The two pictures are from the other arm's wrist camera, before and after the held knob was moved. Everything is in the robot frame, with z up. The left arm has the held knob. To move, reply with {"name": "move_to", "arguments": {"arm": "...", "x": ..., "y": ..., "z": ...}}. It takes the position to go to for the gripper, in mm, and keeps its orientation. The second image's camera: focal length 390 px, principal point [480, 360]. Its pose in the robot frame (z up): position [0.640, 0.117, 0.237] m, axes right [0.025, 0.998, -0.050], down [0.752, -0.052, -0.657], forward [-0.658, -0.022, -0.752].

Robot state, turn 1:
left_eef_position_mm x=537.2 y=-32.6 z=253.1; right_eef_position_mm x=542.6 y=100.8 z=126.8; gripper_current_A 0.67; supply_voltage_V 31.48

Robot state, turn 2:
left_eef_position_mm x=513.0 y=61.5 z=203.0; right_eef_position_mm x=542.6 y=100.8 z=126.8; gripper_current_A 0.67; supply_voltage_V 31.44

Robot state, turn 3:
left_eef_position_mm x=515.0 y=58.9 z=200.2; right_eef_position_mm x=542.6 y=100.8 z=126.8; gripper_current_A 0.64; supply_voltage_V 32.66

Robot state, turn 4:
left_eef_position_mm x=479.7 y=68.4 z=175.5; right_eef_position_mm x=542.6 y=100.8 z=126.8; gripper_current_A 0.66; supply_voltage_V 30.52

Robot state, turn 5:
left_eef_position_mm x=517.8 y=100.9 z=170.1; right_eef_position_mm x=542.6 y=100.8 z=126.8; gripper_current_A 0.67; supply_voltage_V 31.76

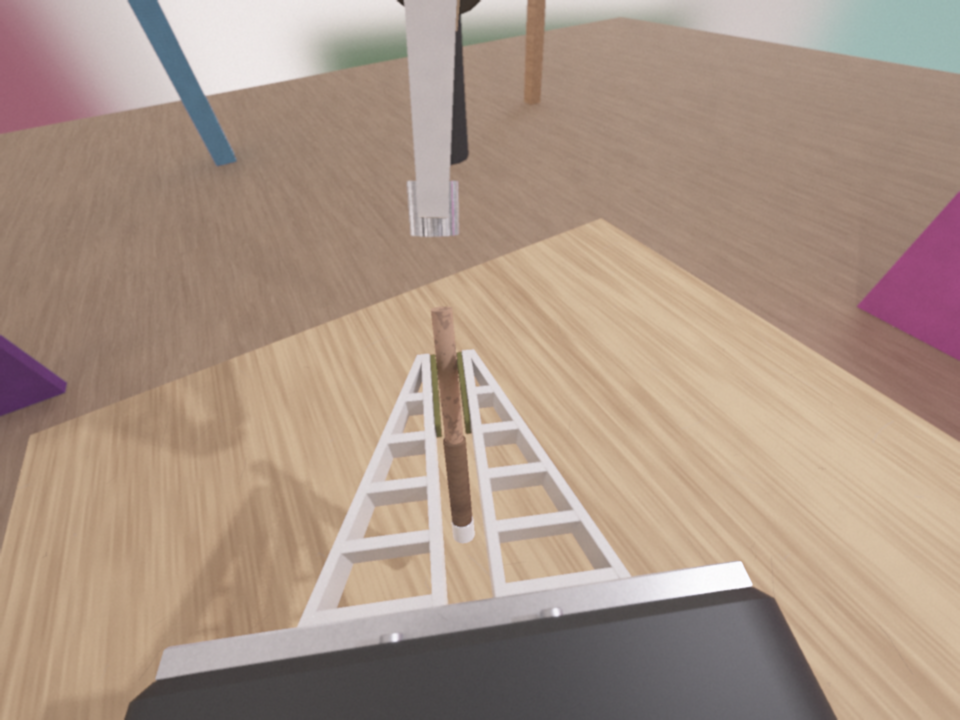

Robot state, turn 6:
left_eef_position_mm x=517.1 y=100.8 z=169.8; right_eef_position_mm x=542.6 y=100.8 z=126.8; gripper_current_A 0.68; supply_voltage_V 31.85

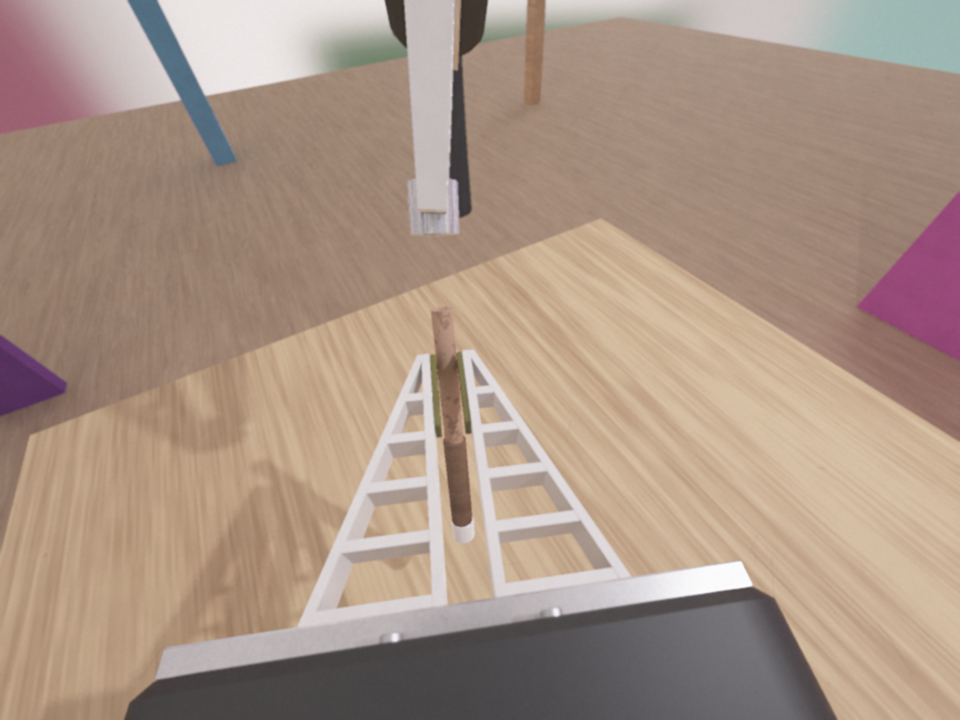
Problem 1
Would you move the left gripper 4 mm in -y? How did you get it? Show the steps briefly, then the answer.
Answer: Now at x=517.1 y=100.8 z=169.8
Move by x=0.0 y=-4.0 z=0.0
x: 517.1 + 0.0 = 517.1
y: 100.8 - 4.0 = 96.8
z: 169.8 + 0.0 = 169.8
Answer: {"name": "move_to", "arguments": {"arm": "left", "x": 517.1, "y": 96.8, "z": 169.8}}
